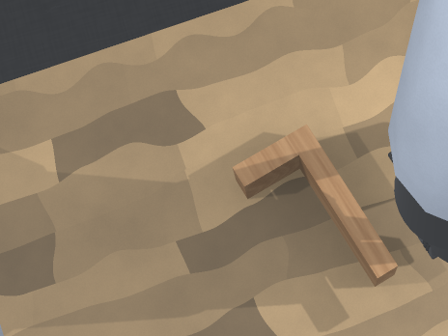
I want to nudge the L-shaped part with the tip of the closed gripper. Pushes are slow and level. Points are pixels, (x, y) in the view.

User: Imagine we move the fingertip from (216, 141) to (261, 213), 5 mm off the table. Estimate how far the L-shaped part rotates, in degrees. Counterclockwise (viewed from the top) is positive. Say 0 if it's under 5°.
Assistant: 26
